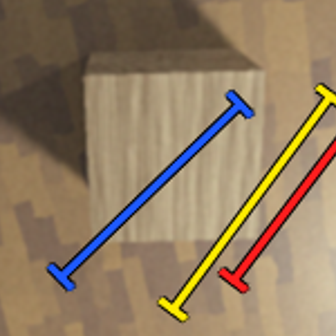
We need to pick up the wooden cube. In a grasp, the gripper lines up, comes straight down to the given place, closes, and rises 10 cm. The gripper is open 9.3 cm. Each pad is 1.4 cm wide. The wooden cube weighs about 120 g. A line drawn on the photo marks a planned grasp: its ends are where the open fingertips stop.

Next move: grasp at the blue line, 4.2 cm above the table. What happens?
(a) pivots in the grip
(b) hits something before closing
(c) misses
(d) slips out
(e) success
b
